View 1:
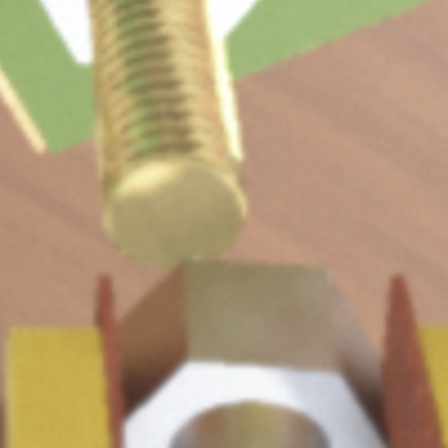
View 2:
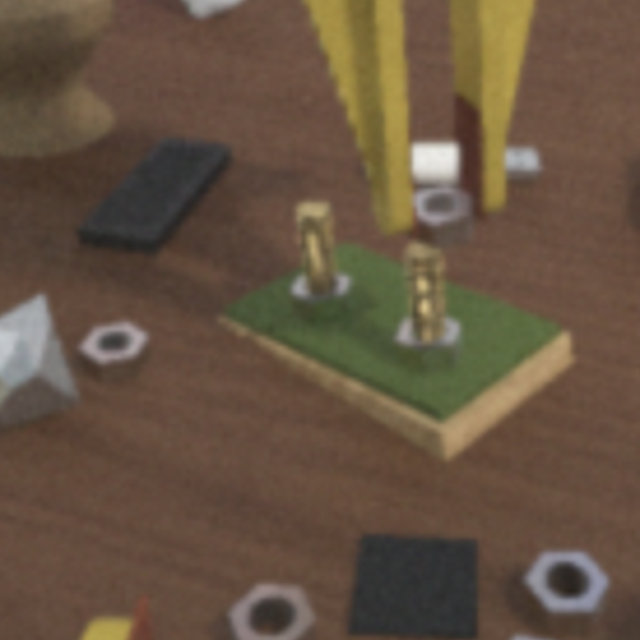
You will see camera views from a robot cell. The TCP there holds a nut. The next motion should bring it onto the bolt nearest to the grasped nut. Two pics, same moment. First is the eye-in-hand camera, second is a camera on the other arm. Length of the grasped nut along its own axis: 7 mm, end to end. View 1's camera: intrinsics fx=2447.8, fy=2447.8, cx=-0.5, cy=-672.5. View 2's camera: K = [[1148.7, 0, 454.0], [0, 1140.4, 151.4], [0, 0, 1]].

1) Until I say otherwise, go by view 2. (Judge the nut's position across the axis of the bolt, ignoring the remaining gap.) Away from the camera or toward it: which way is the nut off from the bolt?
toward
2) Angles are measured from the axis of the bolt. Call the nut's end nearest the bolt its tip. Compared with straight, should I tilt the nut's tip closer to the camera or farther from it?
Closer to the camera.
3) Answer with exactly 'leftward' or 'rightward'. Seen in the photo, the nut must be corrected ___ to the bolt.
leftward
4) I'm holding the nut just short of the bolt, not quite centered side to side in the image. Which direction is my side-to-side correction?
Leftward.
